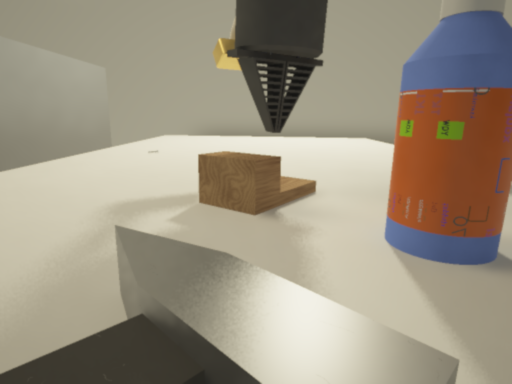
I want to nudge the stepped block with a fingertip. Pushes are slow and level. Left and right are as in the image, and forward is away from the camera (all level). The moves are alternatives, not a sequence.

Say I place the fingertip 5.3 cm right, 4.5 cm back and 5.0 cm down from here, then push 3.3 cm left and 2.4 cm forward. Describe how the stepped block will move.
It slides, and turns counterclockwise by about 20° (seen from above).

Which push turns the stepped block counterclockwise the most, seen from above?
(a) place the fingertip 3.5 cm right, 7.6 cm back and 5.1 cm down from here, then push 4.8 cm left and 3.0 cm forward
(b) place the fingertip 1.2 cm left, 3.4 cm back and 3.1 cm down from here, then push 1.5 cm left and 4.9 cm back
(a)

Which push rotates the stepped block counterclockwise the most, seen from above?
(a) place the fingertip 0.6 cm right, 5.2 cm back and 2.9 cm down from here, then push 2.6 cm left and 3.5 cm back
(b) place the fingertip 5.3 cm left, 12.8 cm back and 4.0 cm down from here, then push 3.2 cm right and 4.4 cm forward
(b)
